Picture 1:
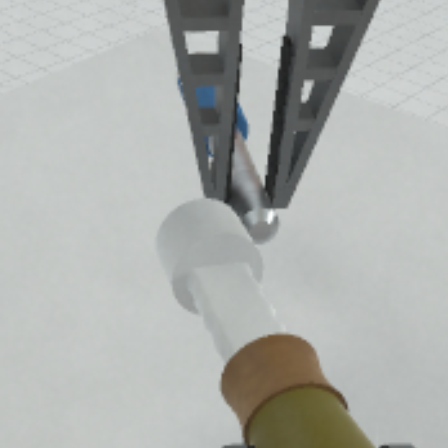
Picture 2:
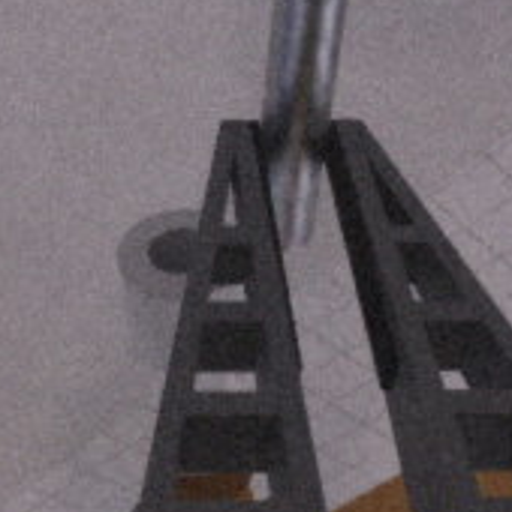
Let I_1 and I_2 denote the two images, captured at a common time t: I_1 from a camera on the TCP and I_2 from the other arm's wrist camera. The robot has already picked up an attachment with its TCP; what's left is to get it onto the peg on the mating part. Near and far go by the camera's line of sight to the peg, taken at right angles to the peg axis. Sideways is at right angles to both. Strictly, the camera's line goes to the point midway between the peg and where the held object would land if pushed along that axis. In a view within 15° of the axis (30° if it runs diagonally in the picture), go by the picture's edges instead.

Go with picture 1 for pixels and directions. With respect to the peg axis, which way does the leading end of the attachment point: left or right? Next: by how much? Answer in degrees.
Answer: Left, 6°
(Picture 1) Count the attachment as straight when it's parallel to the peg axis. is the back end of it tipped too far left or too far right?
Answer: right
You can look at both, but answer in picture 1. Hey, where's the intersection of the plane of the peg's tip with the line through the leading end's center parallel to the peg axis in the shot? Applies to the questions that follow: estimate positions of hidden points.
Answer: [197, 234]
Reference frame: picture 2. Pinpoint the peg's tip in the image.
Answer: [279, 240]
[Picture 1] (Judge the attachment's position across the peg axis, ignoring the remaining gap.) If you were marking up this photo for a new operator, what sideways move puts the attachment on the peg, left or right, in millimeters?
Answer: Right, 11.5 mm
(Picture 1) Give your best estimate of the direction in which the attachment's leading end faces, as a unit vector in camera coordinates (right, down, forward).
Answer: [-0.18, -0.64, 0.74]
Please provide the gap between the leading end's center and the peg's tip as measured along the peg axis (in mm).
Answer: 1.7 mm
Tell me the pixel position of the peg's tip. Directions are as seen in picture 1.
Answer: [260, 231]
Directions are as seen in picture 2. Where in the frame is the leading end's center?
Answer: [180, 250]
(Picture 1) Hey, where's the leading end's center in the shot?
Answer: [198, 239]
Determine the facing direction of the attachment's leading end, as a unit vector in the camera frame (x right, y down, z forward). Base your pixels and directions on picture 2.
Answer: [-0.11, -0.83, -0.55]
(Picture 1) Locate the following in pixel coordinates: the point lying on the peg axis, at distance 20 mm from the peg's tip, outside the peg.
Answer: [282, 286]
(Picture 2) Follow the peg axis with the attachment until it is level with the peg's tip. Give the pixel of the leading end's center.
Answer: [181, 240]
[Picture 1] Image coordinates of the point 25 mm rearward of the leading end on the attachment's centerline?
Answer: [235, 310]
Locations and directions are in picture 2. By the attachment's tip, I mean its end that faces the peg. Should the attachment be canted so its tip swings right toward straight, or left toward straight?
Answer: Right
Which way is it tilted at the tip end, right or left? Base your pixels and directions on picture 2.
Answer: left
